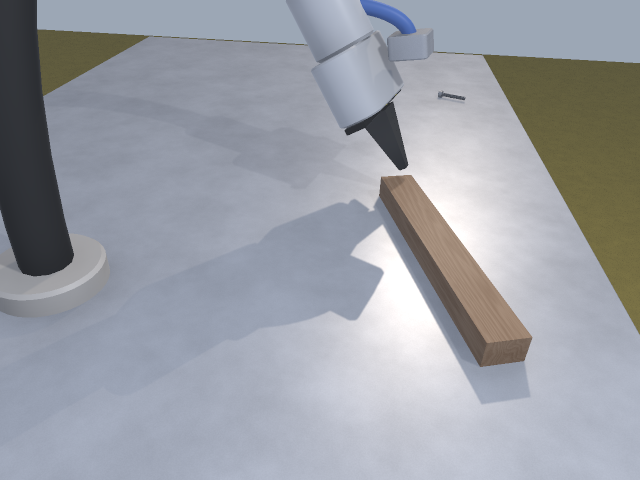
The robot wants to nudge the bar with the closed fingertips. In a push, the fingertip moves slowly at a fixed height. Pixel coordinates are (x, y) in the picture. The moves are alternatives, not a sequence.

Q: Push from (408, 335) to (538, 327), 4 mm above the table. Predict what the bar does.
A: It slides, and turns counterclockwise by about 20° (seen from above).

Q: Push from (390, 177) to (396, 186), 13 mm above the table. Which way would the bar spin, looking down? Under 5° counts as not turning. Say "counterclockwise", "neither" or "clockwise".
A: neither

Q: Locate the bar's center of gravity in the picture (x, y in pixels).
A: (438, 250)

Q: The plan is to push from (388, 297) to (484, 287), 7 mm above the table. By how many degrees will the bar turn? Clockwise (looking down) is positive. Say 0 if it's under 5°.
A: -18

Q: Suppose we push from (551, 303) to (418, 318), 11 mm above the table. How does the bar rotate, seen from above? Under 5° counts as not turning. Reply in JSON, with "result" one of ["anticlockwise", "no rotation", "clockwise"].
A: {"result": "clockwise"}

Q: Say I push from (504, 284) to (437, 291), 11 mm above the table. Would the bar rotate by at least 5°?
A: Yes

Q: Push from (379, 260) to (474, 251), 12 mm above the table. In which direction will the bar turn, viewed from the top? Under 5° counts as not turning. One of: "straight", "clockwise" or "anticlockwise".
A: anticlockwise

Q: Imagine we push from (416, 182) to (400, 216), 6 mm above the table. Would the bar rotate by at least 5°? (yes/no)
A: yes

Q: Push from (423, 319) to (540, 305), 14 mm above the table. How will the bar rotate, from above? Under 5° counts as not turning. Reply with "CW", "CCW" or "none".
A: CCW
